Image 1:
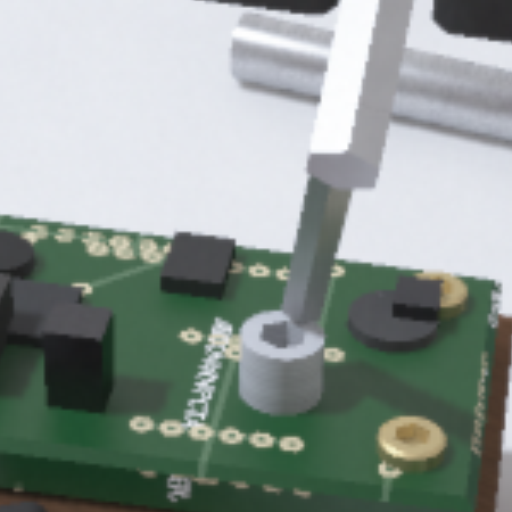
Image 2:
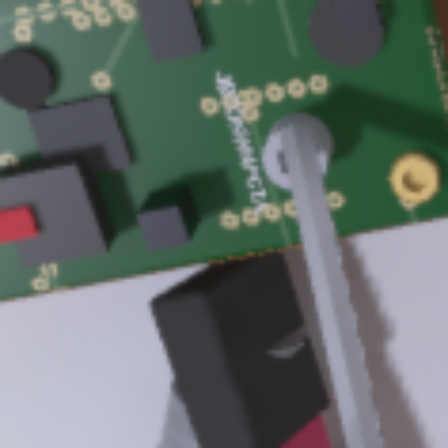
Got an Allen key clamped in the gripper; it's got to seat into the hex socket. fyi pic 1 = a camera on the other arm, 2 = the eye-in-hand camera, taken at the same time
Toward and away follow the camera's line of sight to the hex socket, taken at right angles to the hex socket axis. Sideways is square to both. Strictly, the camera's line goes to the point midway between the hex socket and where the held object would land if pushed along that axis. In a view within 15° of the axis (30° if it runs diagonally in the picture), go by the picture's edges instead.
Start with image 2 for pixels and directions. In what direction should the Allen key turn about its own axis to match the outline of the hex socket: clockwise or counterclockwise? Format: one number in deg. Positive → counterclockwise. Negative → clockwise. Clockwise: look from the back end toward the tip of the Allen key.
0
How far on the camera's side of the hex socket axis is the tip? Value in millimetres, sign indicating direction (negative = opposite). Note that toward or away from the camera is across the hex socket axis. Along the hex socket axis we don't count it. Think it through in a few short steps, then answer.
Image 2: tip at [296, 134], hex socket at [294, 160]
Image 1: tip at [302, 306], hex socket at [283, 334]
Let g be the gap along the axis, d the offset away from image 2's camera, and s the offset to the right in image 2
s ≈ -0.8 mm
In image 2 it looks -2.4 mm out along the axis: 0.34 g + 0.94 d + 0.01 s = -2.4
In image 1 it looks 2.3 mm out along the axis: 0.82 g - 0.42 d - 0.38 s = 2.3
Solving: g = 1.0 mm, d = -2.9 mm
Answer: 2.9
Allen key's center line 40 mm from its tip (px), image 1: [365, 30]
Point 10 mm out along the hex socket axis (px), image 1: [288, 223]
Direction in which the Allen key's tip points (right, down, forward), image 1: [-0.19, 0.27, 0.94]
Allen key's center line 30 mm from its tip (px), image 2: [349, 372]
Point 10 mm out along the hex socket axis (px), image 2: [282, 193]
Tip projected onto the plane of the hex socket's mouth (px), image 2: [297, 131]
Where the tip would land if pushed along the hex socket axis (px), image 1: [301, 316]
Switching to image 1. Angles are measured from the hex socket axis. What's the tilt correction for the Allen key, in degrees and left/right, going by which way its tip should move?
4° right
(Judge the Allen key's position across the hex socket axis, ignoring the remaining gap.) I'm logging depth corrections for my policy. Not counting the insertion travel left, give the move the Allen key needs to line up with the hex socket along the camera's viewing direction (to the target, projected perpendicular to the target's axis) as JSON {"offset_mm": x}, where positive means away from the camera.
{"offset_mm": -2.7}
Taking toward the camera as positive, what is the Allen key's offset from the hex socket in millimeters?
-2.7 mm
